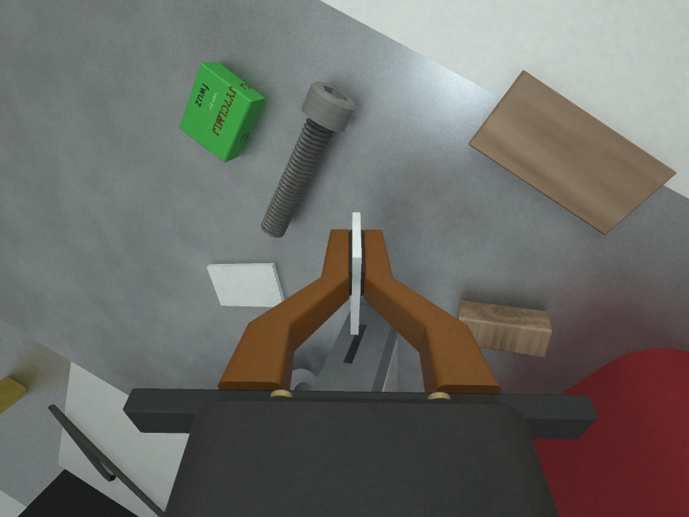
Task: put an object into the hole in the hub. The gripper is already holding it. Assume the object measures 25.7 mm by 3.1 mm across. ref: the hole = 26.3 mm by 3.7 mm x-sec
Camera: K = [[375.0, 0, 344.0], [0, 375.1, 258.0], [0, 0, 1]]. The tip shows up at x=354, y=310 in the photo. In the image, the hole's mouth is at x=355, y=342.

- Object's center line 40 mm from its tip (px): x=356, y=236
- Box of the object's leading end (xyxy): [350, 288, 358, 335]
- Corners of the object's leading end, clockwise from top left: x=350, y=288, x=357, y=288, x=358, y=335, x=350, y=334
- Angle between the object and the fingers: 90°
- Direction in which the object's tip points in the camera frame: [0.00, 0.75, 0.66]
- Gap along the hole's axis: 17 mm
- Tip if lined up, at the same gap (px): x=353, y=311
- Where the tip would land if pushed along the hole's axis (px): x=356, y=341
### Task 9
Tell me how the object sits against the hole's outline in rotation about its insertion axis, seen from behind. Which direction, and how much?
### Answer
Counterclockwise, 16 degrees
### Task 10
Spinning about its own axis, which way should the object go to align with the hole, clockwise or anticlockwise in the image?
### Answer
It should go clockwise.
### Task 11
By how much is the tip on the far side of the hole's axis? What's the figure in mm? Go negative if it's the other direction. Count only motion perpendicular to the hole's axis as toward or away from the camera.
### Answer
1
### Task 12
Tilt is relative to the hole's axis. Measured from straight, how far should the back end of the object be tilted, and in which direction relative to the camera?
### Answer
14°, away from the camera
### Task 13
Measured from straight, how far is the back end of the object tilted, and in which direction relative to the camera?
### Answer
14°, toward the camera
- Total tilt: 15°
